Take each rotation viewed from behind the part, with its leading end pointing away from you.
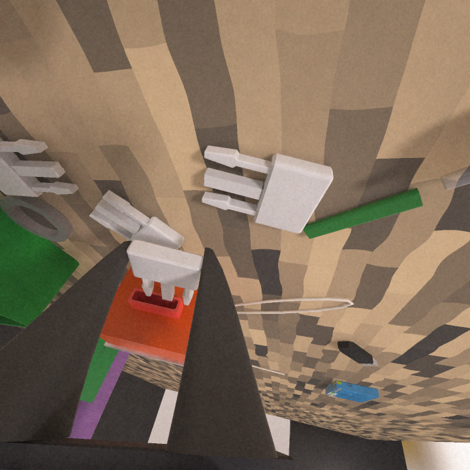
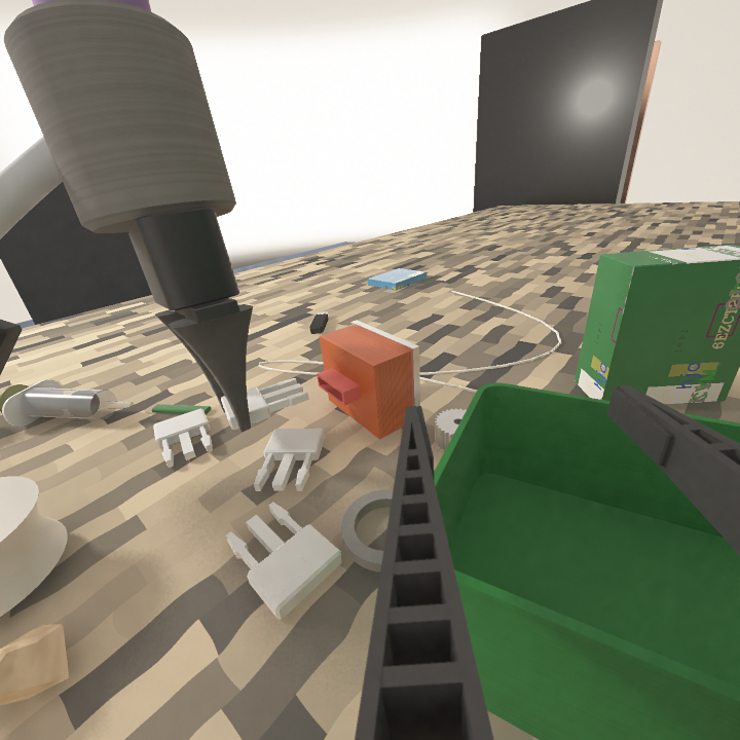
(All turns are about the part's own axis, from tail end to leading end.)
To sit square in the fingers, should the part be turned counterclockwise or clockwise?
Counterclockwise
